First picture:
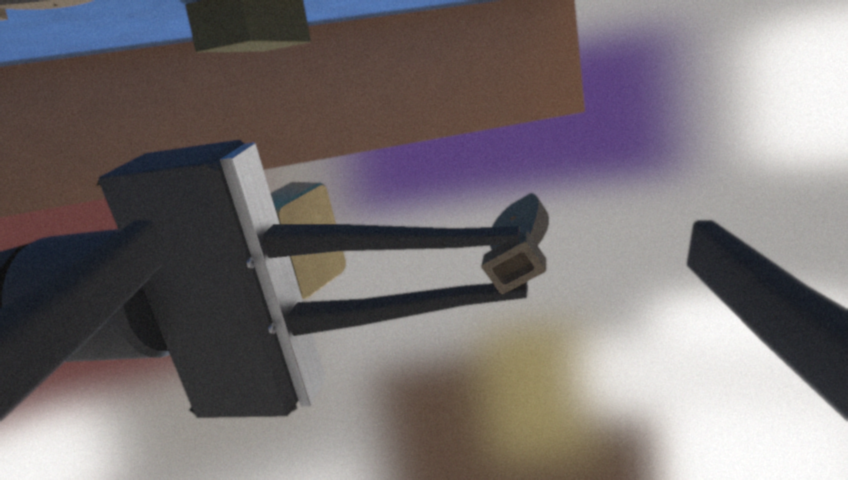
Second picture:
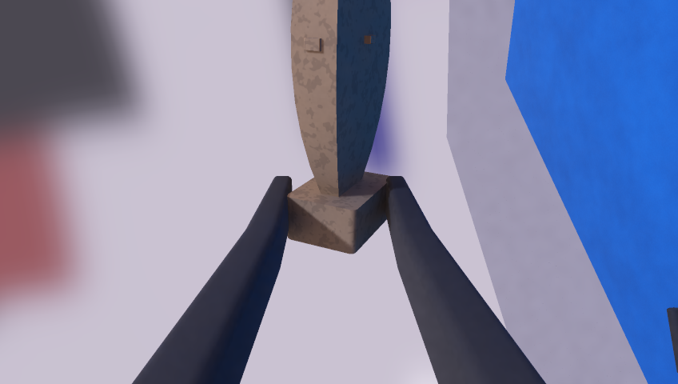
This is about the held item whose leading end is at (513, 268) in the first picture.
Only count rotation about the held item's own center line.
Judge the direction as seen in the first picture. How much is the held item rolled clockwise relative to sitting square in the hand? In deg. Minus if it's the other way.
-25

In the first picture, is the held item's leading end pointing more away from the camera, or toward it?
toward

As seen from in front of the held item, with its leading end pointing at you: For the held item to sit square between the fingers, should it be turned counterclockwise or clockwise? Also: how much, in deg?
clockwise, 25°

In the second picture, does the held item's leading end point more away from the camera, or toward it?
away

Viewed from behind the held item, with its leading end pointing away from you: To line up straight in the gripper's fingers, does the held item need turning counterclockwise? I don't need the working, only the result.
yes
